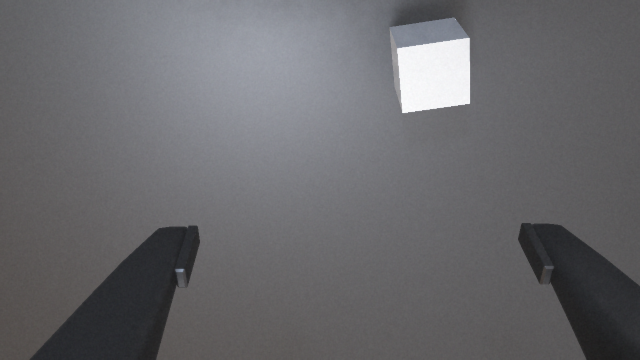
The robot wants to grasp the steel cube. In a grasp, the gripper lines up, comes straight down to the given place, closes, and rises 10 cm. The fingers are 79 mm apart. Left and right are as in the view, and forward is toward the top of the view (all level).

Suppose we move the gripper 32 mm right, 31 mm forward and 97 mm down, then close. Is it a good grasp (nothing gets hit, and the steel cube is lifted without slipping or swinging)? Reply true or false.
false
